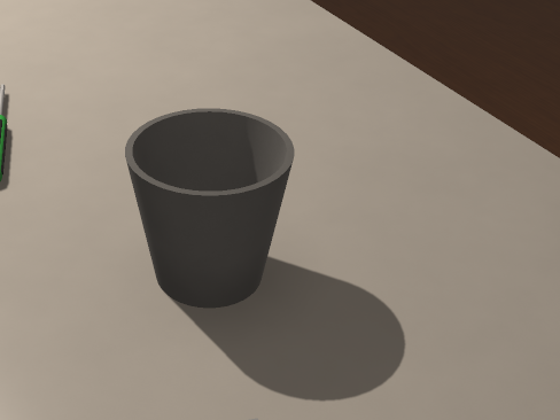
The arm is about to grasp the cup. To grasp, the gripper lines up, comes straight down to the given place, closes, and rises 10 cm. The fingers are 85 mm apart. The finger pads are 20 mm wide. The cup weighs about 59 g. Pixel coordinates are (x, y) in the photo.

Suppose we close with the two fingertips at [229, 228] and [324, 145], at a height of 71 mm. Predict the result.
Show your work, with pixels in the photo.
Way in: clear.
The fingers overlap it by 6 mm from their tips.
They meet a corner or a slope.
That's too steep for friction to hold.
Answer: It slips out as the fingers close.
